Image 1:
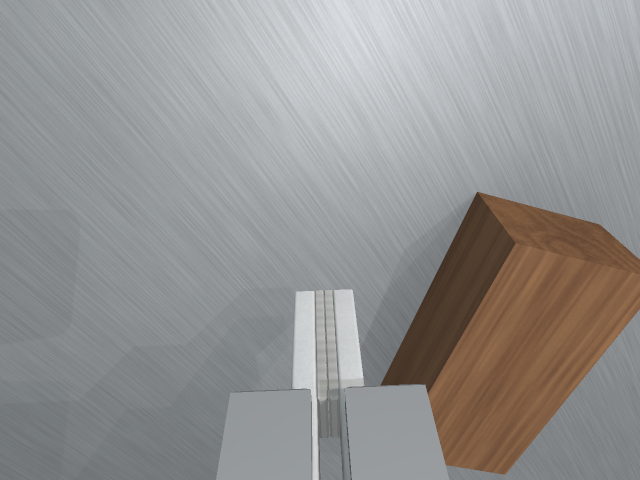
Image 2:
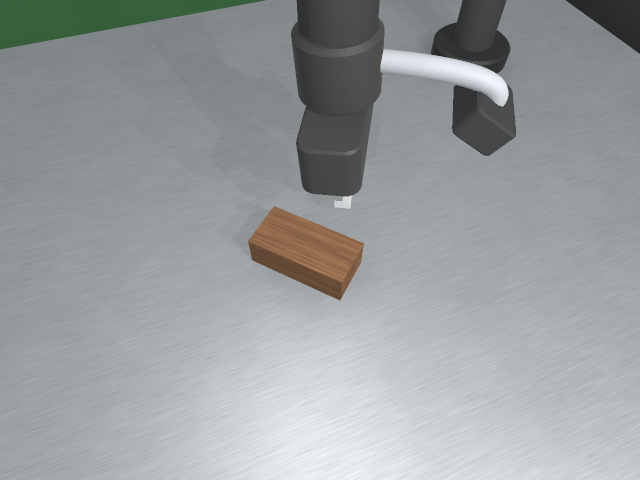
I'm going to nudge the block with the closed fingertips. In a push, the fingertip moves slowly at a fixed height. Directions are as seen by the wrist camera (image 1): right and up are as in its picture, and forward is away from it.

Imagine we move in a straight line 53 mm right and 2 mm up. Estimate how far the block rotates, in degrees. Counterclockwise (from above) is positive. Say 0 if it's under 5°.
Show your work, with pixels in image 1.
The push goes from (324, 308) to (522, 301).
In image 1, it goes mostly right.
The center of mass is at (492, 344). Projected to the push's height, it's at (501, 363).
The push's line passes above the center of mass.
Pushing right, above the center of mass, turns it clockwise.
Answer: -28
